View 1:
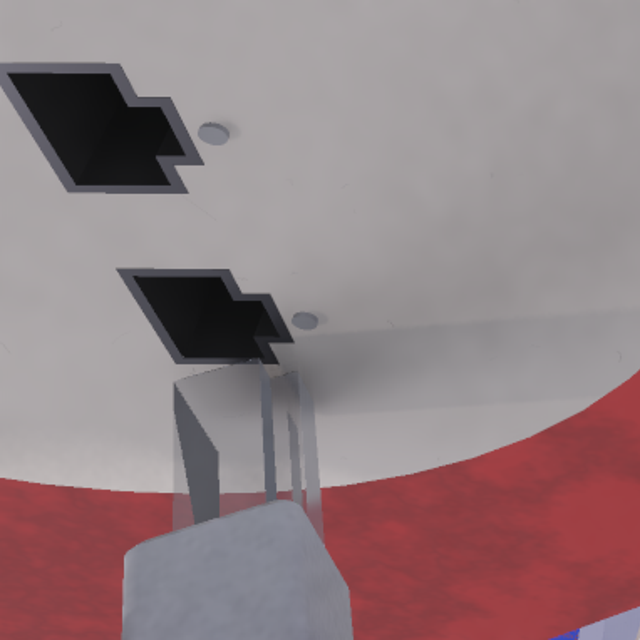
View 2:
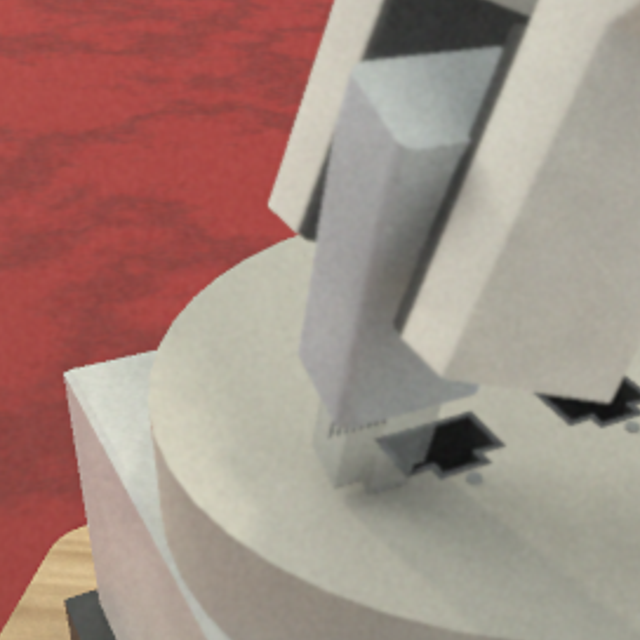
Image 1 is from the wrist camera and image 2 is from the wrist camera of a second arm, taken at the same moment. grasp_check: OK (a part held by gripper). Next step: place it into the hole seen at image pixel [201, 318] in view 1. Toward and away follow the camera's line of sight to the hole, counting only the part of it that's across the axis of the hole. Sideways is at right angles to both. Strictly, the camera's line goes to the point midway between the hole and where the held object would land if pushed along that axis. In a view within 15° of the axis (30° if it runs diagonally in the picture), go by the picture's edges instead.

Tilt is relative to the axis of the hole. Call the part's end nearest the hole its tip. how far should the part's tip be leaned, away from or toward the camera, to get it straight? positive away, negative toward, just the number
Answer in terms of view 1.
-10.0°

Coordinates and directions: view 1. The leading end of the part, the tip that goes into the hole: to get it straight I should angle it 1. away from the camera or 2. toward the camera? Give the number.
2

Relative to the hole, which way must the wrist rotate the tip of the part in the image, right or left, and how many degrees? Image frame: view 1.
Right, 17.5 degrees

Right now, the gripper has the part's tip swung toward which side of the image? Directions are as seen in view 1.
Left

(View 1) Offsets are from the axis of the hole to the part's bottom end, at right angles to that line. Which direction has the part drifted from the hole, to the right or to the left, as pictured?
It has drifted to the right.

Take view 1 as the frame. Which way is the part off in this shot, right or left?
It's off to the right.

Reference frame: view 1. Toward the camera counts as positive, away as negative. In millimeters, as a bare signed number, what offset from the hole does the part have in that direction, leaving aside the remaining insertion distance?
-9

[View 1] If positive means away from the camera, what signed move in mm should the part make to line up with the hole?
-9 mm

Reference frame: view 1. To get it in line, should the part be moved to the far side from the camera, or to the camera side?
To the camera side, 9 mm.
